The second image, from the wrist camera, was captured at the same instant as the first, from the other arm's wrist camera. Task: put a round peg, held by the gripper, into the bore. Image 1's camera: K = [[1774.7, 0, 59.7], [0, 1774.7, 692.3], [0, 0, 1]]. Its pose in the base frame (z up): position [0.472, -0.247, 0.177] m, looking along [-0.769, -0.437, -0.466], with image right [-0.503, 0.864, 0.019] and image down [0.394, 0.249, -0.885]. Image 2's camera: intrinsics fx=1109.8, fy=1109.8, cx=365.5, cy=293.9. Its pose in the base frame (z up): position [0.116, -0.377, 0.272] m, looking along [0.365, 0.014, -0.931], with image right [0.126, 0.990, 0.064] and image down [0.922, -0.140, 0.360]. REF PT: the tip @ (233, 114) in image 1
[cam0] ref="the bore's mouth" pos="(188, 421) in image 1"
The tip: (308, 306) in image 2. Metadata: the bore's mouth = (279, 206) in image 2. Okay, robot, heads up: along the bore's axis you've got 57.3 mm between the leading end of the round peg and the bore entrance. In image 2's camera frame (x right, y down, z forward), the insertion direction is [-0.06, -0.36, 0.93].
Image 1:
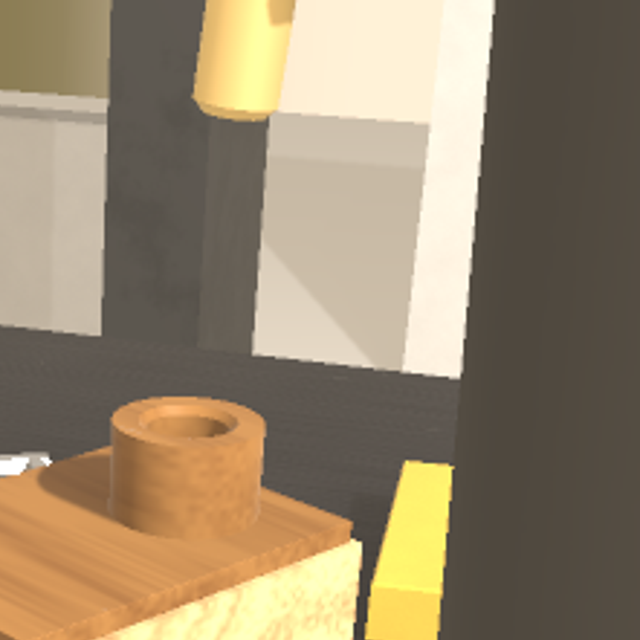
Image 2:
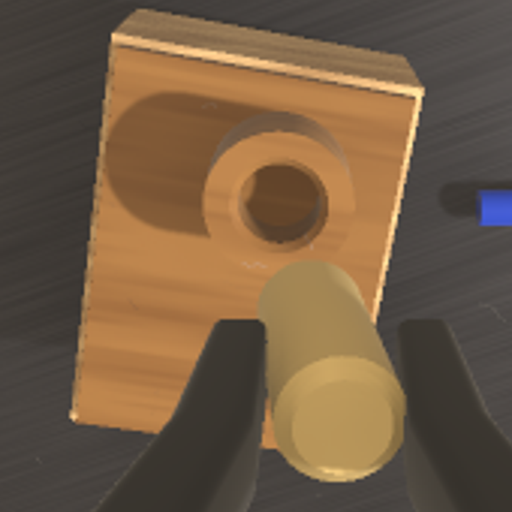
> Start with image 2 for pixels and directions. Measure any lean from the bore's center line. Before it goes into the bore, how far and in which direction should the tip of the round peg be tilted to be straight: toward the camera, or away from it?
3° toward the camera
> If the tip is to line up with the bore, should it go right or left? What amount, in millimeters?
5 mm left
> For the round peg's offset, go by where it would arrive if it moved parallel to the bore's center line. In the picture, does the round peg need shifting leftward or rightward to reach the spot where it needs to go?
It needs shifting leftward.
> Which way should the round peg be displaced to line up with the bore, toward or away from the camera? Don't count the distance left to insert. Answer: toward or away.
away
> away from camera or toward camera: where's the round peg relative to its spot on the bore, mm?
toward camera, 2 mm
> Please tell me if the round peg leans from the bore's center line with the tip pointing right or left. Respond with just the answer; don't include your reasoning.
left
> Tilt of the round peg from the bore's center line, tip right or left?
left
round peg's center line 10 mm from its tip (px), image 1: (242, 54)
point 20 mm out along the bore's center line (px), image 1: (193, 318)
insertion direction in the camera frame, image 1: [-0.02, 0.88, 0.47]
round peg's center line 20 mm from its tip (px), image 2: (322, 355)
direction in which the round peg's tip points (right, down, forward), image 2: [-0.14, -0.30, 0.94]
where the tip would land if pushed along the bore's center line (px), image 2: (303, 196)
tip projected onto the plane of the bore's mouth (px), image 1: (214, 424)
